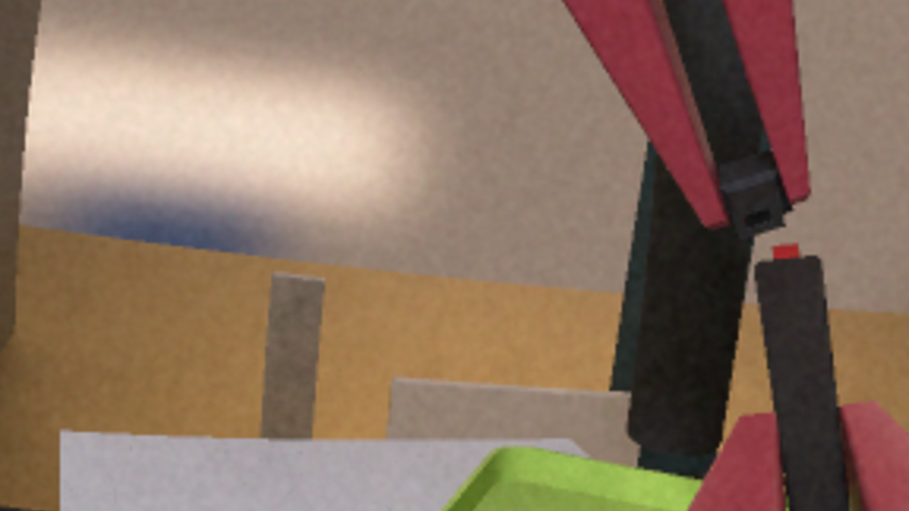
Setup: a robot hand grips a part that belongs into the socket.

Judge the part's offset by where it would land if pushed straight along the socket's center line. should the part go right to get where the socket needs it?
no
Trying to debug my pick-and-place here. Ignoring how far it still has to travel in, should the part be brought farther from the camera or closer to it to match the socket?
Closer
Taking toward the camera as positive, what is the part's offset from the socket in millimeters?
-2 mm
